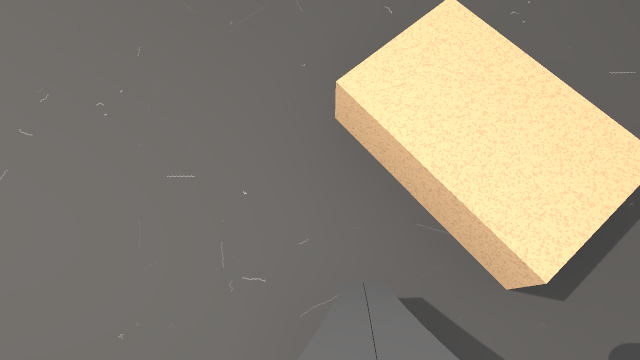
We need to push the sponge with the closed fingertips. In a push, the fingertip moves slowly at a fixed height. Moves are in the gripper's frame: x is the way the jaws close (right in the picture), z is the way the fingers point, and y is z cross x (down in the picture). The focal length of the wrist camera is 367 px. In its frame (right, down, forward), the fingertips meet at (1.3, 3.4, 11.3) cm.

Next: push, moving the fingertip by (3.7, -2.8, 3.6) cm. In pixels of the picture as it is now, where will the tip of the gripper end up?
(462, 151)

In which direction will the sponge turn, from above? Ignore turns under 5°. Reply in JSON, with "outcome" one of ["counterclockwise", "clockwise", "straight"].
{"outcome": "straight"}
